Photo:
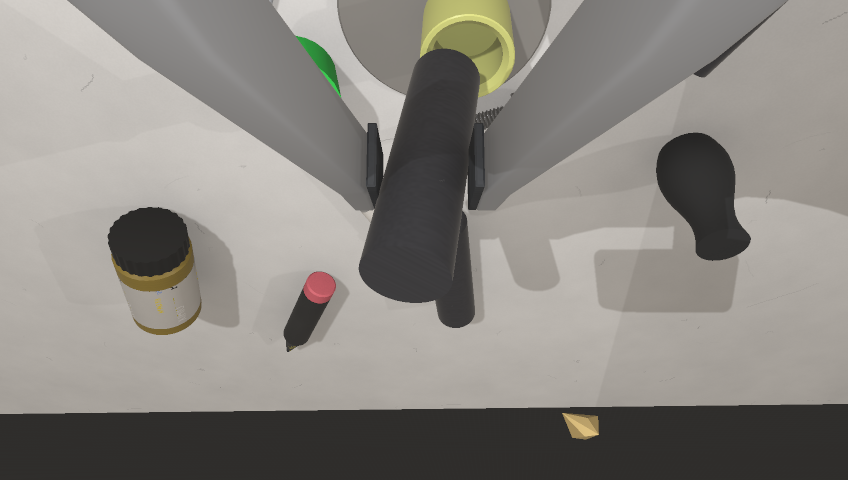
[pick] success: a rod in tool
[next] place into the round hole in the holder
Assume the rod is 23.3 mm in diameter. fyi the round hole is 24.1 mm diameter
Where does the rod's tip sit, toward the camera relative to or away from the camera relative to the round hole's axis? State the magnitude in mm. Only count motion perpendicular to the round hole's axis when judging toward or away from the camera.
away, 5.4 mm
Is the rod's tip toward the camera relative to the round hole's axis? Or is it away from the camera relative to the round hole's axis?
away
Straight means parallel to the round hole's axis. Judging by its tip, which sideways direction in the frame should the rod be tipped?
Left
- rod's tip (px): [446, 79]
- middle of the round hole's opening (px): [467, 60]
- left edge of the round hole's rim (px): [431, 60]
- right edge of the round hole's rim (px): [503, 59]
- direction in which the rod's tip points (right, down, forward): [0.15, -0.76, 0.63]
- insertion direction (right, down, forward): [0.04, -0.77, 0.64]
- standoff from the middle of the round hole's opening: 3.1 mm
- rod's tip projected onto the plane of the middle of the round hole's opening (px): [446, 74]
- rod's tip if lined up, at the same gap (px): [467, 65]
